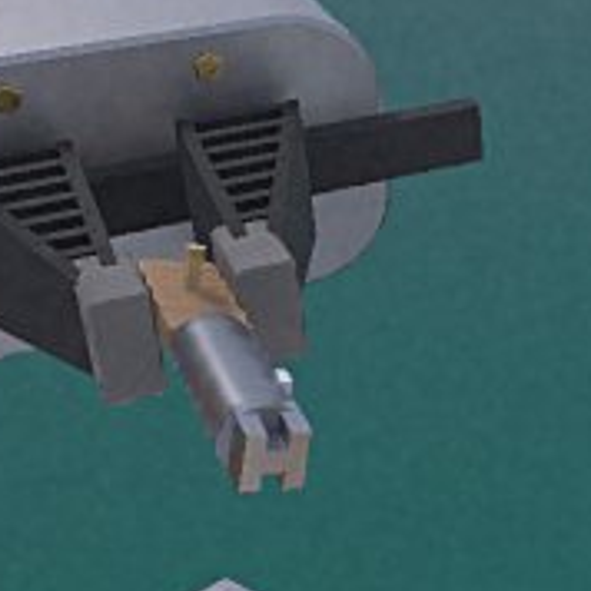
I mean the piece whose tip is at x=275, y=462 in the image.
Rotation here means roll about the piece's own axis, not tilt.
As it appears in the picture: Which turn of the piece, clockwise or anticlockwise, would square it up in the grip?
anticlockwise
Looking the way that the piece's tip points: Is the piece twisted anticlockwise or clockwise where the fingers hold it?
anticlockwise
